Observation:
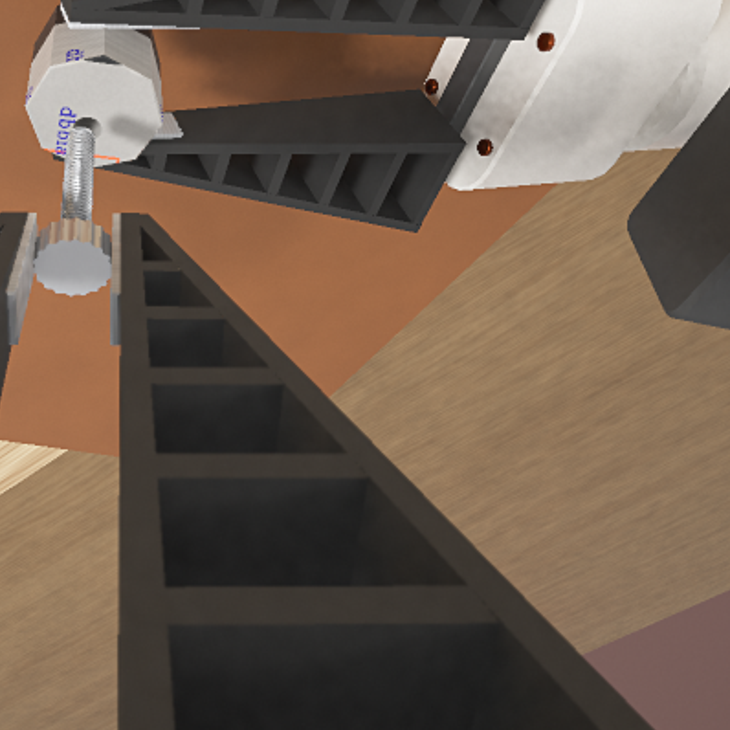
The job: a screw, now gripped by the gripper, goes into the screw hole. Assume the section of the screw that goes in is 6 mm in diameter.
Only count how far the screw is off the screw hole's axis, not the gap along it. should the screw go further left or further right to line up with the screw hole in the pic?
further right
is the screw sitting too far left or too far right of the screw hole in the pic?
too far left
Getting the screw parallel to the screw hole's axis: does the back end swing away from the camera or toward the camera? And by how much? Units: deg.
Away, 1°
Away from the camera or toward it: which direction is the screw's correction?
Away from the camera.
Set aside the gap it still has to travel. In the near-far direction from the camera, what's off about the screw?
It's too near the camera.
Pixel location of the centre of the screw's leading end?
(81, 137)
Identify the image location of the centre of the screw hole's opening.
(87, 129)
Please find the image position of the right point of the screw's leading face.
(94, 138)
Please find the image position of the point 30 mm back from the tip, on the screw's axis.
(75, 234)
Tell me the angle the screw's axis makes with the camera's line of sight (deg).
37°
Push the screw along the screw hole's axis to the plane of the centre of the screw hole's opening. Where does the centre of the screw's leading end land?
(82, 111)
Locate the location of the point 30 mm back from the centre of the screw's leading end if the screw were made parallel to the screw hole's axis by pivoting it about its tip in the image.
(75, 235)
